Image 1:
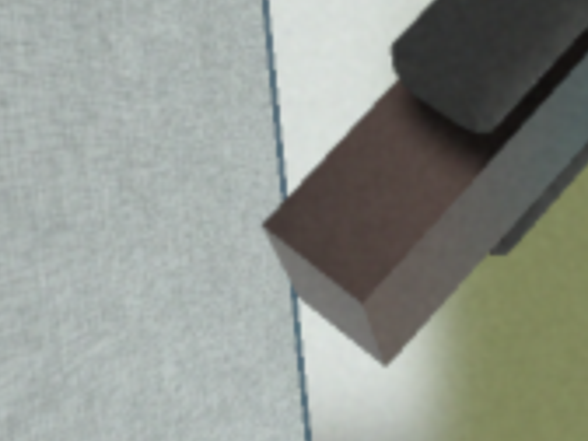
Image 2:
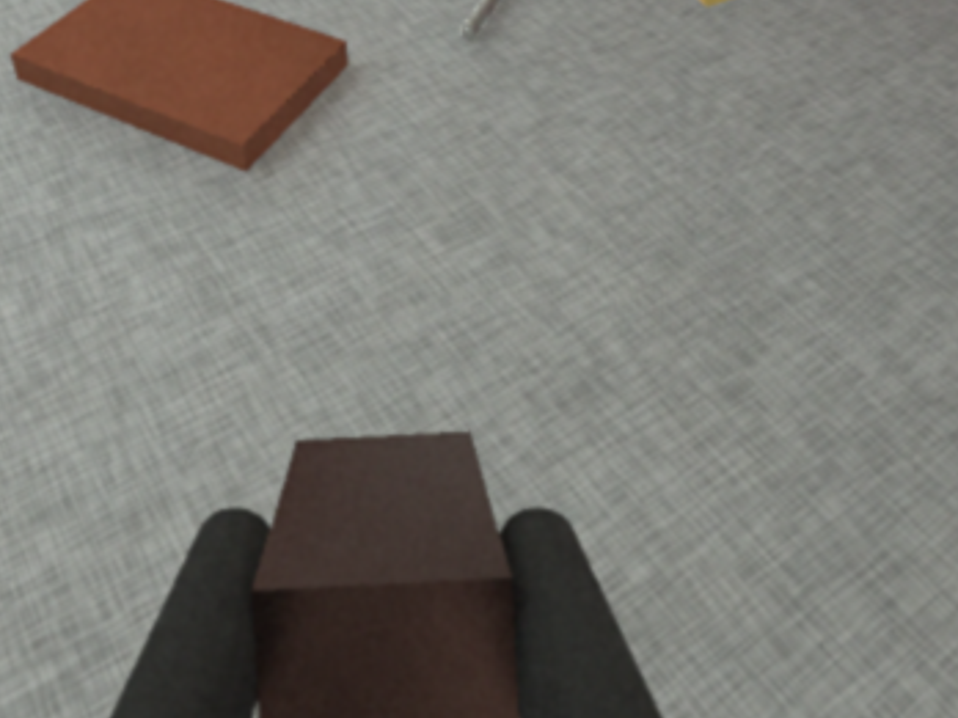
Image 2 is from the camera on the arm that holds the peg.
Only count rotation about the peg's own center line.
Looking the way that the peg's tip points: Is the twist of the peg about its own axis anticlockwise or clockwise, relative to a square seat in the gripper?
Anticlockwise
